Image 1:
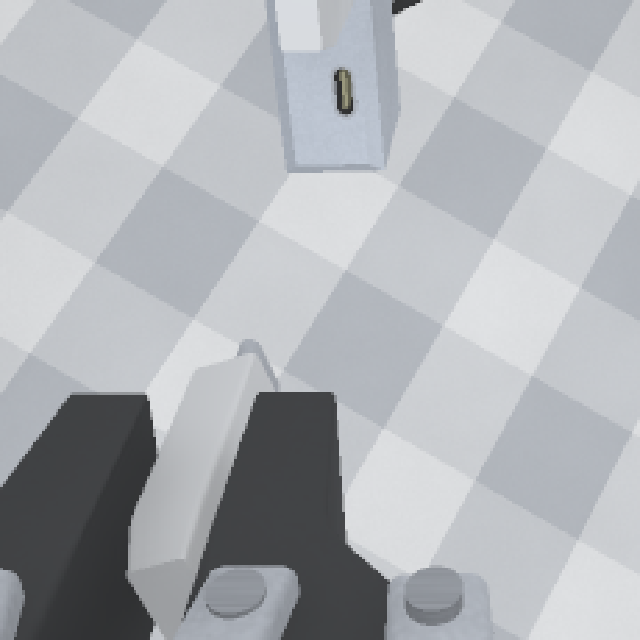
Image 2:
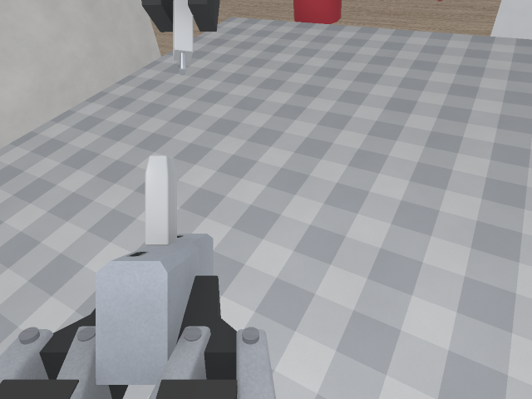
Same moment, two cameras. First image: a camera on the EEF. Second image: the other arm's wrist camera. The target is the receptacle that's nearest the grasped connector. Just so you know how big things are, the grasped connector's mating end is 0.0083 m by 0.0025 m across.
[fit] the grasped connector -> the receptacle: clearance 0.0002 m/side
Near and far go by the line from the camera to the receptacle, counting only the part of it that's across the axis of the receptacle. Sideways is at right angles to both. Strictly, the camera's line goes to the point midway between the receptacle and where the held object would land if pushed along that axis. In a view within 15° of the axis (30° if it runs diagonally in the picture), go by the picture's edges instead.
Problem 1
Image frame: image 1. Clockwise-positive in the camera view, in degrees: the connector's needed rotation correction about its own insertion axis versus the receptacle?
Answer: 17°
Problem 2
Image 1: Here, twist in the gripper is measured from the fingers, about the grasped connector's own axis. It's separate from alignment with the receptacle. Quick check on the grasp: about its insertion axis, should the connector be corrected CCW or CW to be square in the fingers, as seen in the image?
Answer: CW
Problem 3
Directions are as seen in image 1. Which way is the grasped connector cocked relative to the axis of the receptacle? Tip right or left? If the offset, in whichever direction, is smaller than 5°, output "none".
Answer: none
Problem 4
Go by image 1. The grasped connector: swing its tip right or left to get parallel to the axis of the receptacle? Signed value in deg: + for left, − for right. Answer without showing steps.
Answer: 0
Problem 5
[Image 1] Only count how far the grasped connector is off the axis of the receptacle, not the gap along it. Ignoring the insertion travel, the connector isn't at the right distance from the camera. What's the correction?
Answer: Bring it closer to the camera.
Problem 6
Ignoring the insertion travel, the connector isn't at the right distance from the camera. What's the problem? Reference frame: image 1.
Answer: It's too far from the camera.
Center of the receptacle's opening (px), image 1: [344, 91]
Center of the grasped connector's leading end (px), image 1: [260, 366]
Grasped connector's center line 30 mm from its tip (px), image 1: [196, 548]
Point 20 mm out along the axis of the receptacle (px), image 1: [325, 141]
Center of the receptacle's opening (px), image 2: [178, 236]
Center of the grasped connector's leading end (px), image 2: [182, 72]
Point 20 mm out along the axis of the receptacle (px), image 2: [178, 188]
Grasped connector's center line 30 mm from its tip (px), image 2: [182, 2]
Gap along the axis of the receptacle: 70.0 mm
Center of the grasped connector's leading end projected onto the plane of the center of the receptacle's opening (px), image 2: [182, 235]
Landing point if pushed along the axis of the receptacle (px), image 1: [344, 126]
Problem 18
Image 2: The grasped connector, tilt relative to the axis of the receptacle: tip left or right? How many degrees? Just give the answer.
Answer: 0°
